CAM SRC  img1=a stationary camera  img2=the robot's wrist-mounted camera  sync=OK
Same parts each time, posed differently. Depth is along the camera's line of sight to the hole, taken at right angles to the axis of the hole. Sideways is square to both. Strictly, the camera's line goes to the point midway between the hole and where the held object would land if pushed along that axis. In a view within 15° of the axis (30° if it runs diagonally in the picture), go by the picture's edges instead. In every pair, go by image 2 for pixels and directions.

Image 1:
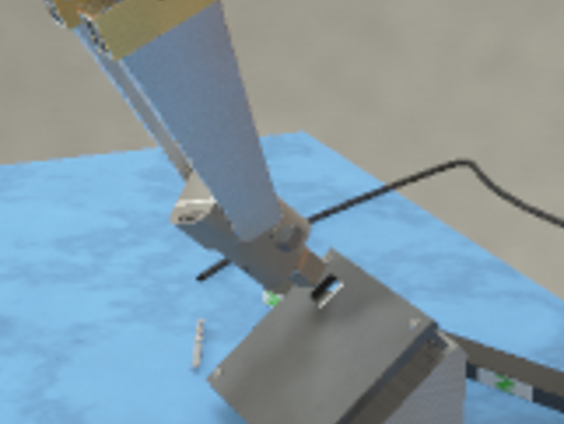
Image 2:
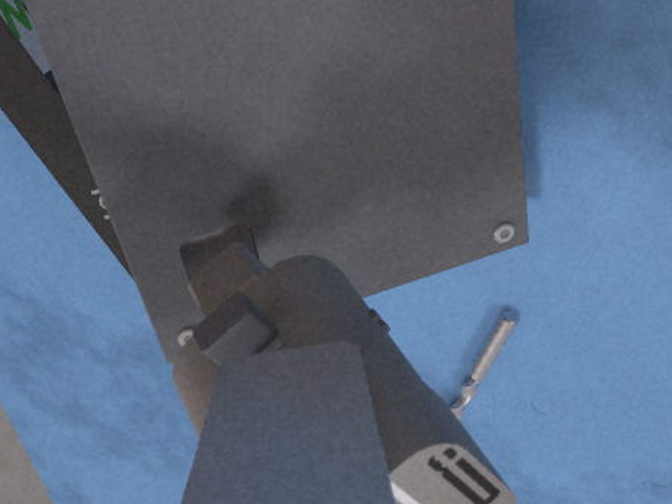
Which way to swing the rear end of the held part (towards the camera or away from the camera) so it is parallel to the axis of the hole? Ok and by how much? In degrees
0°
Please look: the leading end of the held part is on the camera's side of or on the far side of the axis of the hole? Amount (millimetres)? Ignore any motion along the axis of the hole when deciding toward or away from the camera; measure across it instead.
4.6 mm to the camera's side
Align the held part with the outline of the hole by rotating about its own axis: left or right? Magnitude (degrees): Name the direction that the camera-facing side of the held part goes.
25° right
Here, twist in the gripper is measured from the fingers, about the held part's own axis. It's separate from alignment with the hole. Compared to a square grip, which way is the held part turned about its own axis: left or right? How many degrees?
25° left
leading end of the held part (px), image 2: (231, 279)
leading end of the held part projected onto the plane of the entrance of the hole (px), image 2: (216, 239)
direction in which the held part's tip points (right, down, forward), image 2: [-0.42, -0.55, 0.72]
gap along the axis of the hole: 11.7 mm

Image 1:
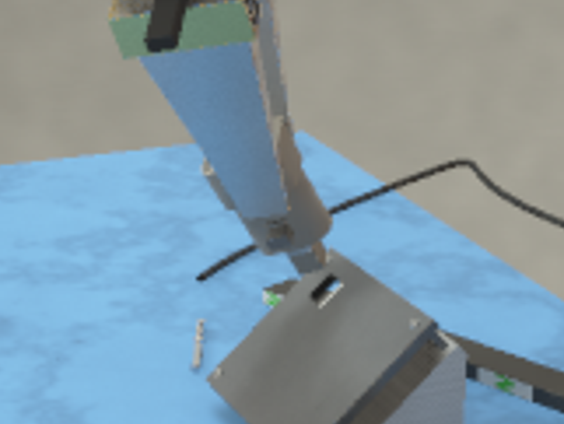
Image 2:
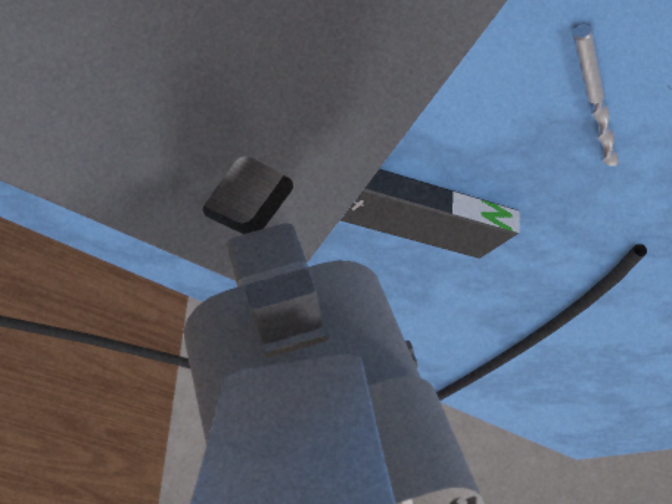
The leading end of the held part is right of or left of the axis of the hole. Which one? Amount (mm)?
3.1 mm left
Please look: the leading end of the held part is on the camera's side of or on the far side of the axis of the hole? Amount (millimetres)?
2.2 mm to the far side
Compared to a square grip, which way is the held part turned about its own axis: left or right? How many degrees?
0°
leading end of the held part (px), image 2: (265, 254)
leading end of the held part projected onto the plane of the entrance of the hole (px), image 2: (239, 216)
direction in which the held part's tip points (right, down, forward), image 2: [-0.28, -0.65, 0.71]
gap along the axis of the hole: 12.3 mm

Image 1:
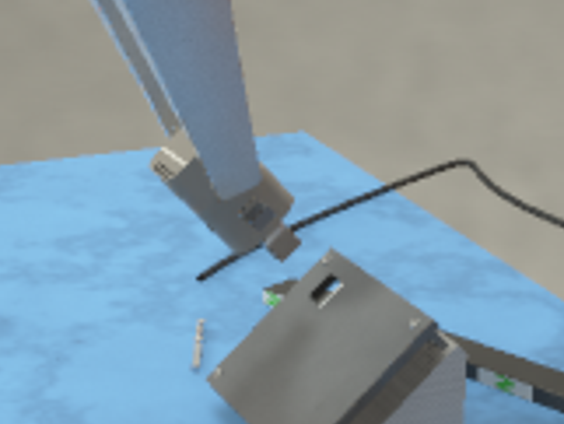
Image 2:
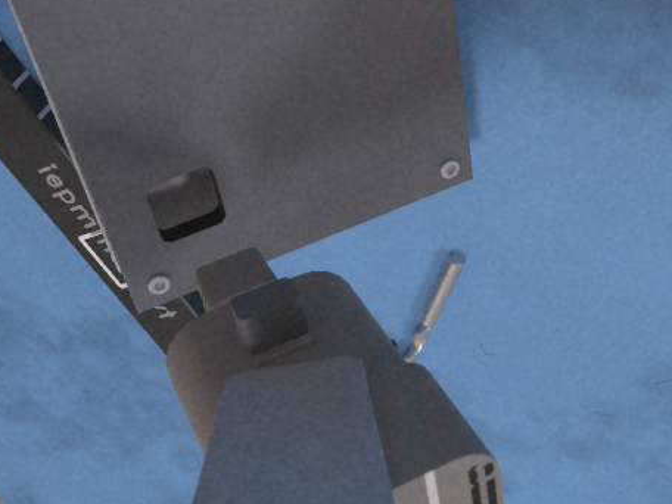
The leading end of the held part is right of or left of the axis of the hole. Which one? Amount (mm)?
0.0 mm
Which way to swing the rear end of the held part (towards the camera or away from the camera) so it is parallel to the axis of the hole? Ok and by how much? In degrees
0°
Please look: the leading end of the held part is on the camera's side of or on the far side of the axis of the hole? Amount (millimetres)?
0.0 mm
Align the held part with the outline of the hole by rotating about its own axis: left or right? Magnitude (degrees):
0°
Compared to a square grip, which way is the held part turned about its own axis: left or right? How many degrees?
0°
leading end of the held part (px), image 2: (232, 282)
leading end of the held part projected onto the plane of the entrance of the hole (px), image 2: (187, 205)
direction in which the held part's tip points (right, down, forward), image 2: [-0.42, -0.55, 0.72]
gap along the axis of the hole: 25.9 mm

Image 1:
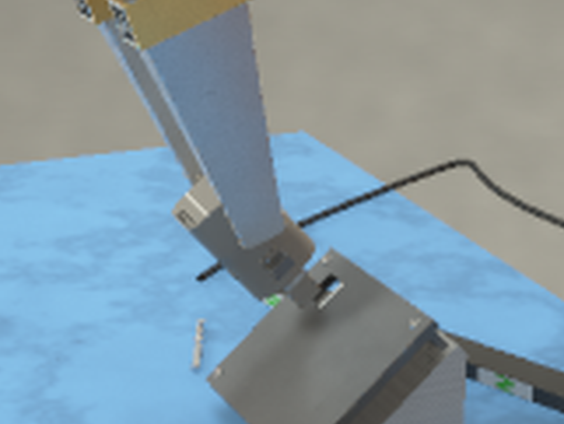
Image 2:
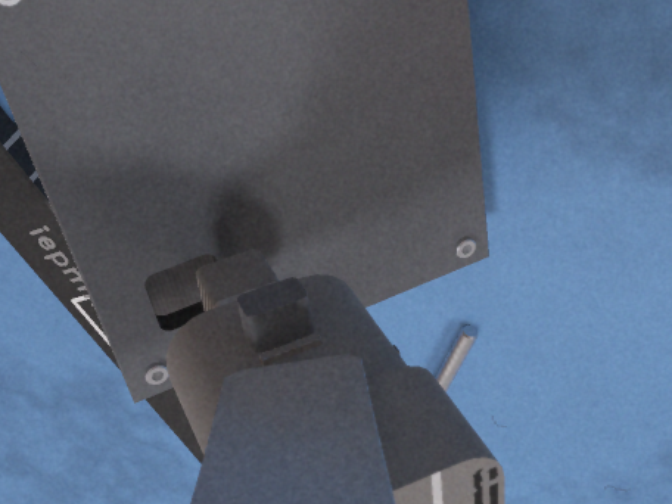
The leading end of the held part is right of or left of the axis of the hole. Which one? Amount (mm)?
7.2 mm right
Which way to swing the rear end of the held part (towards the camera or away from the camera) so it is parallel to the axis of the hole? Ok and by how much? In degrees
0°
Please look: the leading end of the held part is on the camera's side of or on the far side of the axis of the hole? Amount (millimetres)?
3.4 mm to the camera's side
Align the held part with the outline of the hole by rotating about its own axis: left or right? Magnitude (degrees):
3° left
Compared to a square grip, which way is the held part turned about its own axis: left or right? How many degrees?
4° right
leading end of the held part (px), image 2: (232, 283)
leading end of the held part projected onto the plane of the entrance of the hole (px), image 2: (218, 258)
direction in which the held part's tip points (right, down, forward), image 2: [-0.42, -0.55, 0.72]
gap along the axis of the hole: 7.7 mm

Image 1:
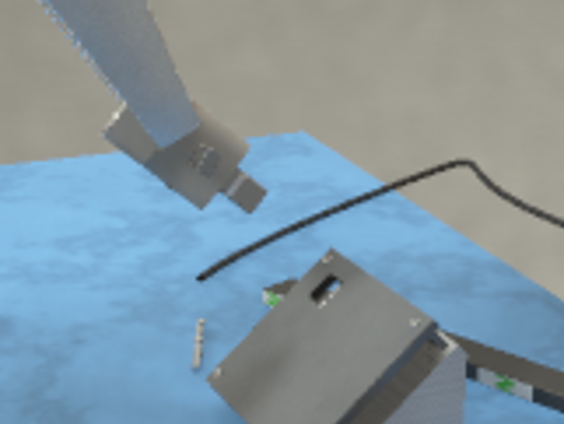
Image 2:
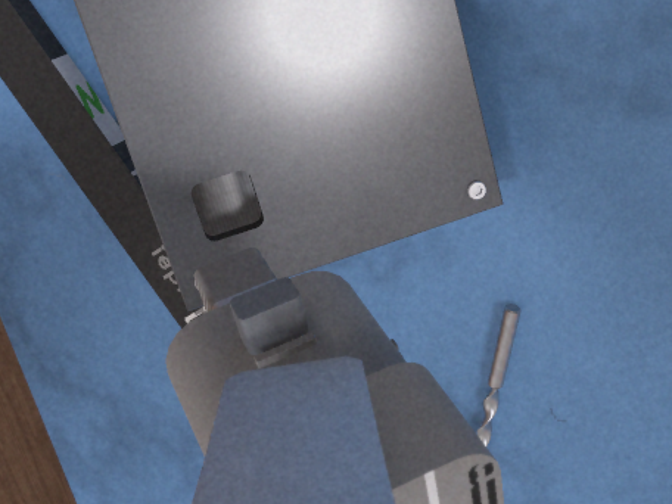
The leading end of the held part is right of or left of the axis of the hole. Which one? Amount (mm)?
4.0 mm left
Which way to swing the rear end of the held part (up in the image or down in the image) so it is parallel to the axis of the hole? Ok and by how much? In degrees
17° up
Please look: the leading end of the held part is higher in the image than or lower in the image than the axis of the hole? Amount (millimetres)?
1.3 mm lower
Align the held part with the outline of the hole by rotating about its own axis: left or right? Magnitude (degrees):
0°
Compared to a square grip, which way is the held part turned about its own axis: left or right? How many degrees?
0°
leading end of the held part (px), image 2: (232, 282)
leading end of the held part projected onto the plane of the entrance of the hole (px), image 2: (208, 213)
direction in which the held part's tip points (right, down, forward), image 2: [-0.42, -0.55, 0.72]
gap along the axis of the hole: 48.9 mm

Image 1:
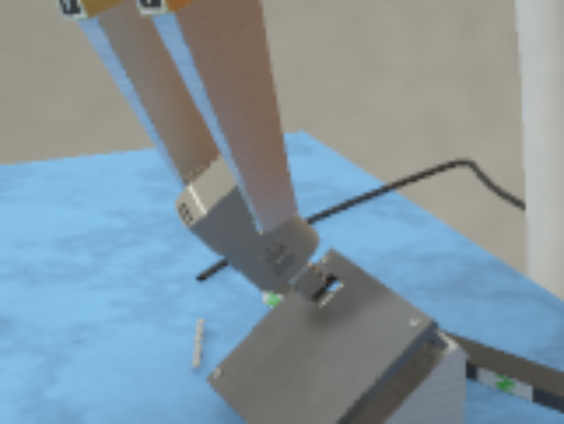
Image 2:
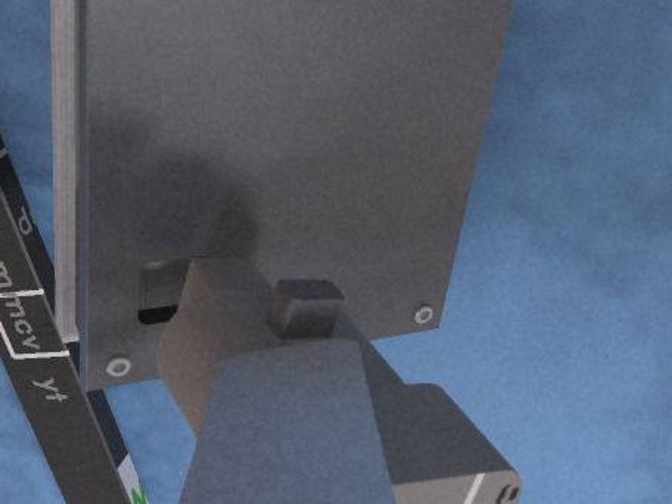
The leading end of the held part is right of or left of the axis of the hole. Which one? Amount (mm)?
5.9 mm right
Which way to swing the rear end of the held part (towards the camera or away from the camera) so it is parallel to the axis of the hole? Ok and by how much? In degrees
1° towards
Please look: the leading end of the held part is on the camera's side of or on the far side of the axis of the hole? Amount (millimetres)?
5.1 mm to the camera's side
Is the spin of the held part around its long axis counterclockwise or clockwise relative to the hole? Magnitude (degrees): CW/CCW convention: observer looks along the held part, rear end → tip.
11° clockwise
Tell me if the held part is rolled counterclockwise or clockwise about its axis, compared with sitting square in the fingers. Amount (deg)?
30° clockwise
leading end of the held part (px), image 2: (214, 286)
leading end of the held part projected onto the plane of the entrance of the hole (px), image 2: (193, 253)
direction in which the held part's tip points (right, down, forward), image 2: [-0.49, -0.53, 0.69]
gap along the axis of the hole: 10.4 mm
